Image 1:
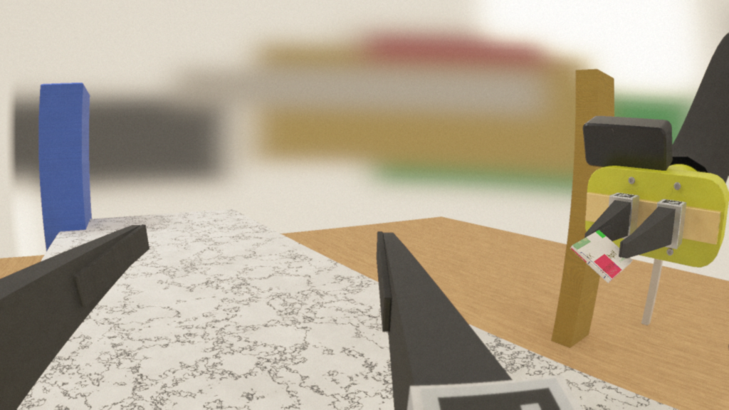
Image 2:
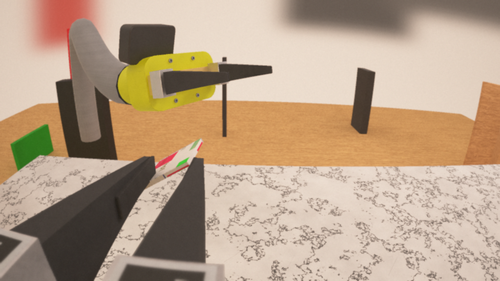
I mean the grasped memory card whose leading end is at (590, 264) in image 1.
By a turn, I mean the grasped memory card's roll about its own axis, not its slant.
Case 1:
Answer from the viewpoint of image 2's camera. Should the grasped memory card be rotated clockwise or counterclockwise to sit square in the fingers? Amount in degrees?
Clockwise, 30°
